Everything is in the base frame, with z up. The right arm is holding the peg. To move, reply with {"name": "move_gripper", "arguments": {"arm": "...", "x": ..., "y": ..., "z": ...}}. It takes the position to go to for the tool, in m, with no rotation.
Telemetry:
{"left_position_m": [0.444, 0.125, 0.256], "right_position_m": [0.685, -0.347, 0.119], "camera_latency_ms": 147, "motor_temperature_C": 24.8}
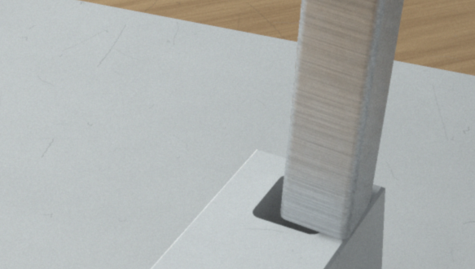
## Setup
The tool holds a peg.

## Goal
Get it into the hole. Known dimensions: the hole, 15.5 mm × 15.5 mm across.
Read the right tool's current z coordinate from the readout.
0.119
